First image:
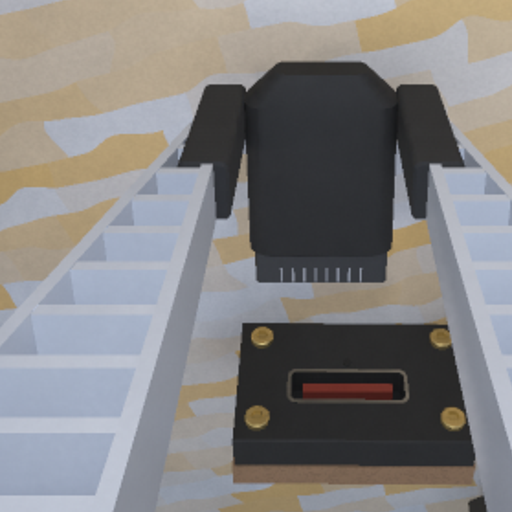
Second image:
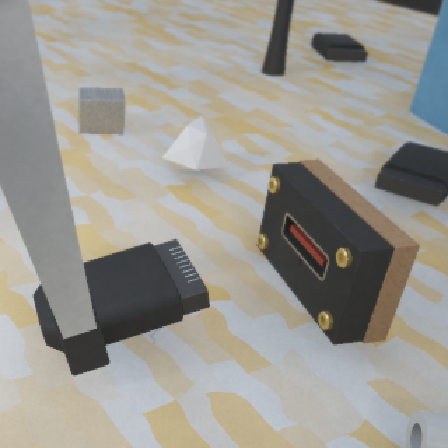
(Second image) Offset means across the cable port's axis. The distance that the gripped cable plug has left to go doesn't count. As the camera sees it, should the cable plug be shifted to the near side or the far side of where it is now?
the far side

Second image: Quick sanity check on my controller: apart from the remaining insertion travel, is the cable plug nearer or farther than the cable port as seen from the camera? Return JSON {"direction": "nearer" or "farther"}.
{"direction": "nearer"}

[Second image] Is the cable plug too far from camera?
No

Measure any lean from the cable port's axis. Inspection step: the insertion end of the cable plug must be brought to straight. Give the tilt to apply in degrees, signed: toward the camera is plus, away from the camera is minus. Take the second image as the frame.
-7.1°

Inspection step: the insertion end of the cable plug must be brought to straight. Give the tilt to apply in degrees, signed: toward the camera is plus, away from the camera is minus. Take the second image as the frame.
-7.1°

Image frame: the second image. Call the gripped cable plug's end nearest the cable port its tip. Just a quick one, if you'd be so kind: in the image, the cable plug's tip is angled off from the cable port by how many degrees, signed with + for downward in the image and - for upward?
-11.8°

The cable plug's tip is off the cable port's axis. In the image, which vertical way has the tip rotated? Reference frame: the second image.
Up

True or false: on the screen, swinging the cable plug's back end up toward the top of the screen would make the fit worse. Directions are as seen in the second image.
False

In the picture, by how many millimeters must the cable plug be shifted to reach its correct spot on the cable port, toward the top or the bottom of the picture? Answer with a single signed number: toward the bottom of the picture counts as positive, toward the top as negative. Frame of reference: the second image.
-4.8 mm

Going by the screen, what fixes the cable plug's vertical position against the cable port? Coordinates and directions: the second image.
Bring it higher
